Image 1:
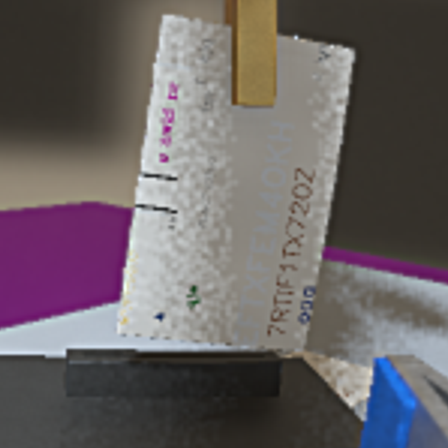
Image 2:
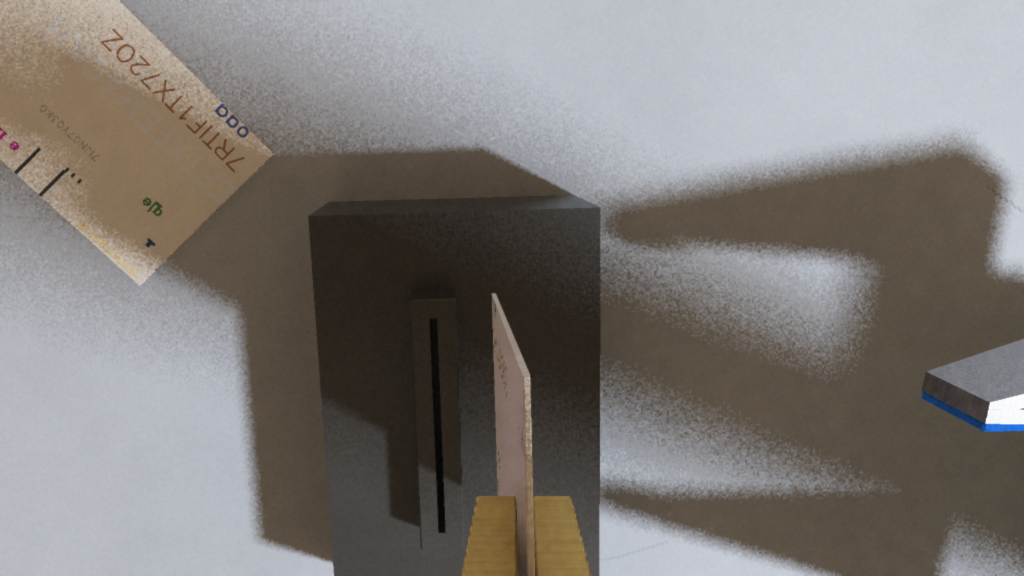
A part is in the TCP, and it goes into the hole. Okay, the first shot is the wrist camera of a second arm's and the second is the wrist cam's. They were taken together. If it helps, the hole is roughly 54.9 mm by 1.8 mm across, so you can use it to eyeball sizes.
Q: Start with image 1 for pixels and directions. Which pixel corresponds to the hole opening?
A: (175, 355)
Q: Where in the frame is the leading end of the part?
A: (212, 343)
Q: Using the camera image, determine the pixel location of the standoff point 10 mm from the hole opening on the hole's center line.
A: (177, 323)
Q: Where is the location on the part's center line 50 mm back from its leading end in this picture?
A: (242, 164)
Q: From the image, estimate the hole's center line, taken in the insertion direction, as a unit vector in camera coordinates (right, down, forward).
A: [-0.05, 0.99, 0.16]
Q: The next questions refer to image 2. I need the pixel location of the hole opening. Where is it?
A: (437, 428)
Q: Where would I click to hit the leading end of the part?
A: (497, 409)
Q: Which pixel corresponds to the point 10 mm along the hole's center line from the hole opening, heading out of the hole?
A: (437, 445)
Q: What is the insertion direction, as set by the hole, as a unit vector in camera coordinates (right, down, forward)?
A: [-0.09, -0.20, 0.98]
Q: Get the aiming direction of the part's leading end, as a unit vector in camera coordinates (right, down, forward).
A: [-0.07, -0.11, 0.99]
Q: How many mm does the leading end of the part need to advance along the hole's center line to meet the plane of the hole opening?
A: 8.7 mm
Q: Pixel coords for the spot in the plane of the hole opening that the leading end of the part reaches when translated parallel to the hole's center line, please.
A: (494, 397)
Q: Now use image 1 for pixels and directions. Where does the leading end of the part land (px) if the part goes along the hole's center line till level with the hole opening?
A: (209, 372)
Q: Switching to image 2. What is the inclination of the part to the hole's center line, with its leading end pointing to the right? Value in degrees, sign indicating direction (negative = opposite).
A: 1
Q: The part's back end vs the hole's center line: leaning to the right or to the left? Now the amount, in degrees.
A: Left, 1 deg
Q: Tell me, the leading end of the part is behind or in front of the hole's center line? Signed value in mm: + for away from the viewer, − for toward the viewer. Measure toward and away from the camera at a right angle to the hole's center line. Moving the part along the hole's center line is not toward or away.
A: -6.4
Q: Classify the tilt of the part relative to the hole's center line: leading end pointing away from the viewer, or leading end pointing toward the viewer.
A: Away
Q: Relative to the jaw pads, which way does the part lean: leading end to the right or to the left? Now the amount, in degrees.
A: Left, 4 deg
